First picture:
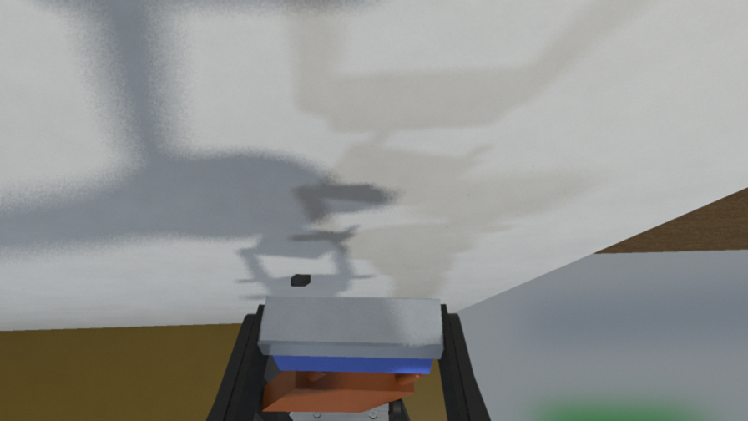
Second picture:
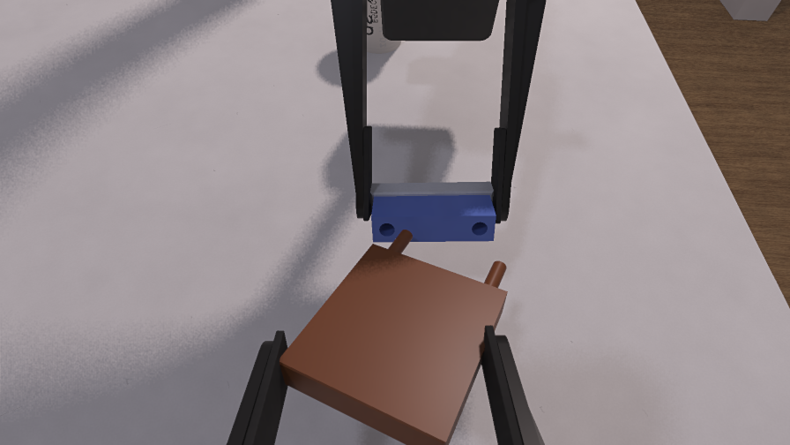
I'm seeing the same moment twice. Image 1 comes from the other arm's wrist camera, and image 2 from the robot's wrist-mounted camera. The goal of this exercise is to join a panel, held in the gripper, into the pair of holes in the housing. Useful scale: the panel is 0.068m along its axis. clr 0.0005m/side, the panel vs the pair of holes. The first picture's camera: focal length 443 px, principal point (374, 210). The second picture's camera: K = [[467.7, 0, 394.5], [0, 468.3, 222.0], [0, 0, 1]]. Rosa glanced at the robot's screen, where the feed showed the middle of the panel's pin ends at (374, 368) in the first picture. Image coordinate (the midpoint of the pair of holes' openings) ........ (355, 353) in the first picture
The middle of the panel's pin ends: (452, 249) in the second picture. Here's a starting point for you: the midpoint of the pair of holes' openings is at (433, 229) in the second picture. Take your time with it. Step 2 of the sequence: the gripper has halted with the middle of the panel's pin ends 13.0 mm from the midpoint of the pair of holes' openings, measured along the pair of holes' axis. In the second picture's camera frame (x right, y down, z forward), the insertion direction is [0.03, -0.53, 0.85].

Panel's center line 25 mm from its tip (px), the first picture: (348, 382)
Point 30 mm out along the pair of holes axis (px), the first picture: (358, 383)
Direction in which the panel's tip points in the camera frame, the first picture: [0.41, -0.49, -0.77]
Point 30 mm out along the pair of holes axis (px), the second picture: (437, 279)
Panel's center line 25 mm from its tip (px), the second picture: (424, 295)
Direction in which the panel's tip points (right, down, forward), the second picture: [0.44, -0.55, 0.71]
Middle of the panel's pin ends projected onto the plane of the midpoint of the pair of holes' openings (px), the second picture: (449, 229)
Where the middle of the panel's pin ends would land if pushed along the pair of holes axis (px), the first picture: (374, 354)
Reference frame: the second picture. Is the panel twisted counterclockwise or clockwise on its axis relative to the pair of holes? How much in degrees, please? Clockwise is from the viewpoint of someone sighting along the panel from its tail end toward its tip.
5 degrees clockwise
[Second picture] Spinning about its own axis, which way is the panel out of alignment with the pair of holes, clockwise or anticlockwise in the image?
It's out clockwise.
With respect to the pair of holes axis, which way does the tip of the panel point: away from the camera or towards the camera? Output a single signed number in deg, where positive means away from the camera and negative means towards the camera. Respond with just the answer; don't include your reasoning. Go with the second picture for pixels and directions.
-2
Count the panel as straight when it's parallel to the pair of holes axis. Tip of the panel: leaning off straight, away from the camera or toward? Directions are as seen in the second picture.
Toward
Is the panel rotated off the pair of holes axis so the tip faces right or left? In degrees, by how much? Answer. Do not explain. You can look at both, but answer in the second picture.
25 degrees right
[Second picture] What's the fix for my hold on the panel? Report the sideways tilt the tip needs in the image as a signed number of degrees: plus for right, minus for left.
-25°
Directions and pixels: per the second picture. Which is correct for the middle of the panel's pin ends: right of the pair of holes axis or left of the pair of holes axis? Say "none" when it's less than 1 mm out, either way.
Right
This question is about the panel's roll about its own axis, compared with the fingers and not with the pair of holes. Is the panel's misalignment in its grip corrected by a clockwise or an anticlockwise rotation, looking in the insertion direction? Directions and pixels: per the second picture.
Anticlockwise
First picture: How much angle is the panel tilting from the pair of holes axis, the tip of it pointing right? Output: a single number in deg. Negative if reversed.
24
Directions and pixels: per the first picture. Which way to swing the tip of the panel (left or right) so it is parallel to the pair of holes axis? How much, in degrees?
24 degrees left
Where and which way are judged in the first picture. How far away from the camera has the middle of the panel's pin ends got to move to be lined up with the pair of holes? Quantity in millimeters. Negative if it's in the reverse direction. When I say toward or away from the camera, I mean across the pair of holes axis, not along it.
0.5
